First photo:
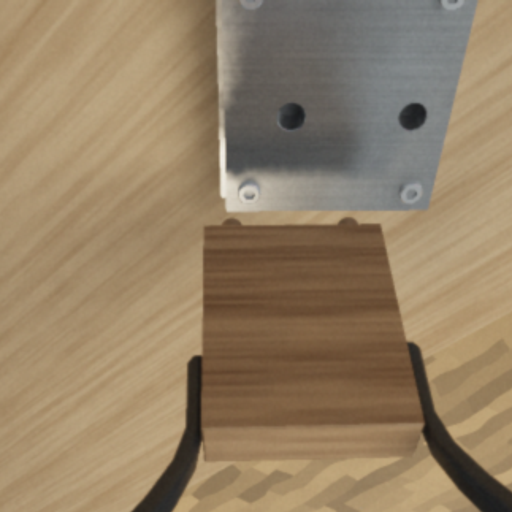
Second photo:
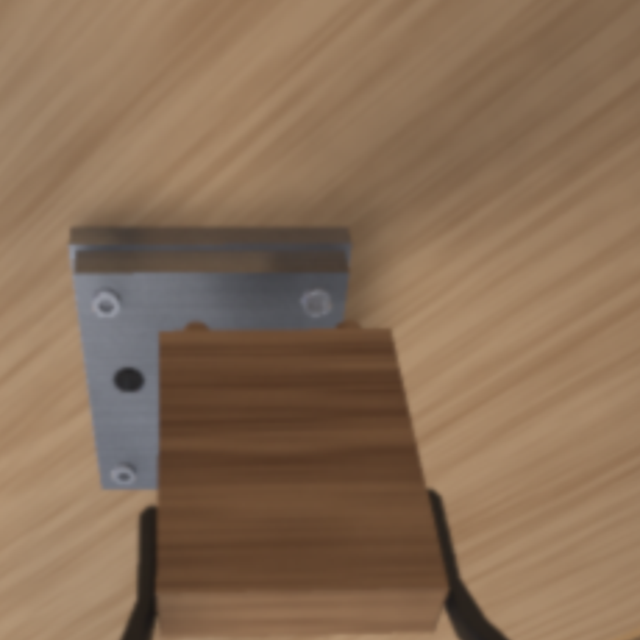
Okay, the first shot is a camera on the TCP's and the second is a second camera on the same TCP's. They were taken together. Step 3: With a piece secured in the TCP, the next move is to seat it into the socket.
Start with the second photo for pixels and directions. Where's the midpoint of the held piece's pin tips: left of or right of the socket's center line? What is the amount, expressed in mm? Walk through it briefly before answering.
Tip at (271, 330), socket at (196, 380)
Gap along the axis ≈ 11.2 mm
Pushed straight in, it lands at (268, 293)
Its miss has a component of 76.7 px right
Scale that way ≈ 5.19 px/mm
Offset = 76.7 / 5.19 = 14.8 mm
=> right, 14.8 mm
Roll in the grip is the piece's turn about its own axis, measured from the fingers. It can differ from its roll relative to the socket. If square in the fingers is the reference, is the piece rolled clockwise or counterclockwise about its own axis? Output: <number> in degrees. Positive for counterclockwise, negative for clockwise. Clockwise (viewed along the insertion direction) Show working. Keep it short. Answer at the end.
Across its tip, its midline runs from (182, 331) to (360, 329)
Square in the fingers, that would run from (183, 336) to (361, 324)
So it's rolled about 4° clockwise
=> -4
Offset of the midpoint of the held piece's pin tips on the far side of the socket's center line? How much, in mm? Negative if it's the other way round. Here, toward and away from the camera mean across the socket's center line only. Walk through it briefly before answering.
The second photo: tip at (271, 330), socket at (196, 380)
The first photo: tip at (289, 225), socket at (352, 117)
Let g be the gap along the axis, d the offset away from the second photo's camera, and s the offset to the right in the second photo
s ≈ 14.8 mm
In the second photo it looks -8.3 mm out along the axis: 0.62 g + 0.79 d - 0.05 s = -8.3
In the first photo it looks 17.8 mm out along the axis: 0.49 g - 0.84 d - 0.22 s = 17.8
Solving: g = 11.3 mm, d = -18.5 mm
=> -18.5
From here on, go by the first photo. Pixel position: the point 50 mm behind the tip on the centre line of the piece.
(305, 385)
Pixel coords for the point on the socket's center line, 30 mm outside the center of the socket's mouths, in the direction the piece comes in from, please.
(369, 198)
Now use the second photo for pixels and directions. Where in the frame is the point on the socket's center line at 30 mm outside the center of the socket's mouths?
(198, 486)
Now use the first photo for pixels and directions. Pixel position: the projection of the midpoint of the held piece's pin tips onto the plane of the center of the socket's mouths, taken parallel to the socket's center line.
(286, 196)
